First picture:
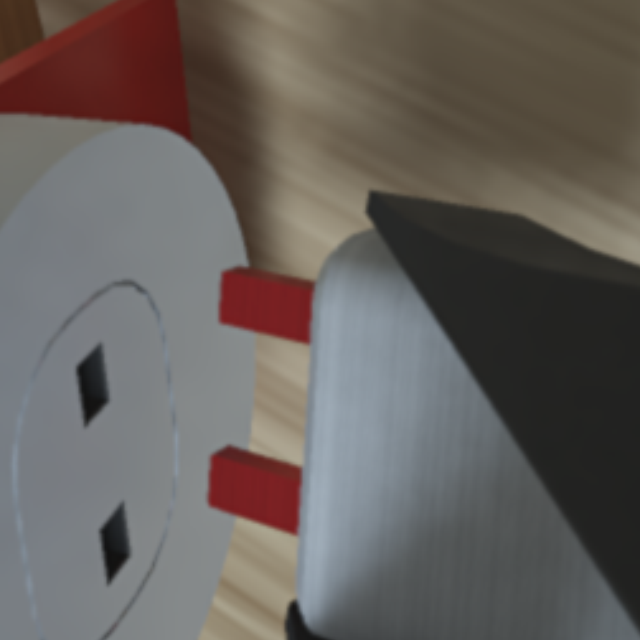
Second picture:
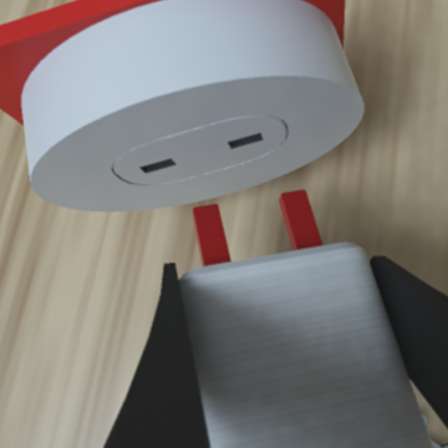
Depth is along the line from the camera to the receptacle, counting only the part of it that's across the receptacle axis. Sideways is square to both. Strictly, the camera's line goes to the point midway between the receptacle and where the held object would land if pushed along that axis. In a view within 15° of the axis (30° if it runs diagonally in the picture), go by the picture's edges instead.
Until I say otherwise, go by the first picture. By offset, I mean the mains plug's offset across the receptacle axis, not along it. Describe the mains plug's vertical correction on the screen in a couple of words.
Move it down
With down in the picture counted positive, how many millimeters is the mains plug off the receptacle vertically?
-11.8 mm
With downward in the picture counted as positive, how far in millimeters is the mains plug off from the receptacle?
-11.8 mm
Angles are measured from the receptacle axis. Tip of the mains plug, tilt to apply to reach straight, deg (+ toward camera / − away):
5°
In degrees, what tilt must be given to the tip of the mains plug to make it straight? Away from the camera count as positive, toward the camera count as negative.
-5°
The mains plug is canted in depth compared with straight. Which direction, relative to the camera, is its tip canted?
Away from the camera
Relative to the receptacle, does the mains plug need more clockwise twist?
No.
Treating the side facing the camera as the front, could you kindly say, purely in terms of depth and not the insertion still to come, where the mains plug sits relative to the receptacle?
Behind it
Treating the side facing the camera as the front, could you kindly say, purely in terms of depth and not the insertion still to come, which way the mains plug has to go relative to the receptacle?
Toward the front
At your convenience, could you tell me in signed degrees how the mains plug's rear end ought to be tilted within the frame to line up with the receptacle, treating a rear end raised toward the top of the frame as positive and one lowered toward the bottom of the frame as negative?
+4°
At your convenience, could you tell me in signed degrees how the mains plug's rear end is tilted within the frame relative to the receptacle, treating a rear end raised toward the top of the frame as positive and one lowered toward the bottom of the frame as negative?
-4°
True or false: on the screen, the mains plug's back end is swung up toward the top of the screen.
False
